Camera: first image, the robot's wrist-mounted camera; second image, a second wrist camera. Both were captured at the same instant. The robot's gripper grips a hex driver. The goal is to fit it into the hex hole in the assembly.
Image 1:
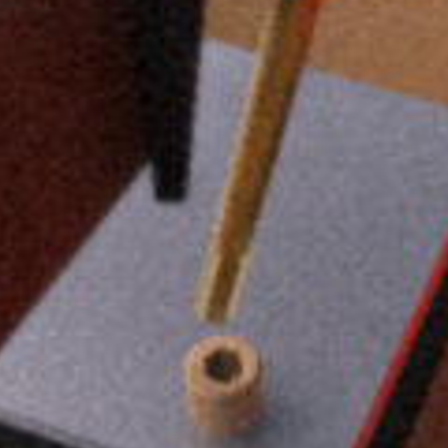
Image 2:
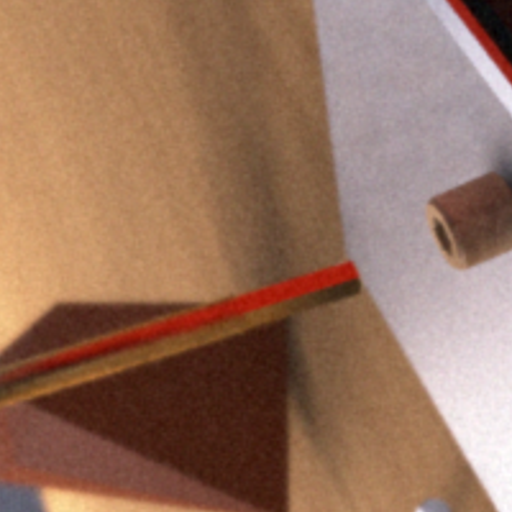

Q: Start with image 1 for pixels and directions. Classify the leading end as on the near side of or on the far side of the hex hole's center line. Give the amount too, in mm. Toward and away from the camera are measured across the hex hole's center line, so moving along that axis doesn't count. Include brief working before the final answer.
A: Image 1: leading end at [214, 310], hex hole at [223, 365]
Image 2: leading end at [354, 276], hex hole at [442, 236]
Let g be the gap along the axis, d the offset away from image 1's camera, and s the offset to the right in image 1
s ≈ -0.4 mm
In image 1 it looks 4.4 mm out along the axis: 0.59 g + 0.81 d = 4.4
In image 2 it looks 7.1 mm out along the axis: 0.97 g + 0.19 d - 0.11 s = 7.1
Solving: g = 7.2 mm, d = 0.2 mm
=> far side, 0.2 mm

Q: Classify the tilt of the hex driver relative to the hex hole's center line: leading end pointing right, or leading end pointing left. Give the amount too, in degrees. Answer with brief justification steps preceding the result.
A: Leading end at [214, 310]
30 mm back along its center line: [275, 81]
If it were straight, that would be at [194, 49]
The difference has a component of 78.2 px right
At about 14.05 px/mm, that's 78.2 / 14.05 = 5.6 mm
Its back end leans asin(5.6 / 30) = 11° that way, so its leading end points left
=> left, 11°

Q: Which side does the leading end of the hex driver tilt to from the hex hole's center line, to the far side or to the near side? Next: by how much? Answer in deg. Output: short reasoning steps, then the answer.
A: Leading end at [214, 310]
30 mm back along its center line: [275, 81]
If it were straight, that would be at [194, 49]
The difference has a component of 32.0 px to the near side
At about 9.9 px/mm, that's 32.0 / 9.9 = 3.2 mm
Its back end leans asin(3.2 / 30) = 6° that way, so its leading end points to the far side
=> far side, 6°
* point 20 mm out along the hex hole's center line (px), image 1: [211, 209]
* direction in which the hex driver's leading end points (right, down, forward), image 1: [-0.21, 0.70, 0.68]
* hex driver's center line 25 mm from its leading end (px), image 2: [68, 366]
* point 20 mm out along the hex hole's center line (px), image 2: [206, 337]
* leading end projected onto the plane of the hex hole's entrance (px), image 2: [441, 239]
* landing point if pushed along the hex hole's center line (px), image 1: [218, 362]
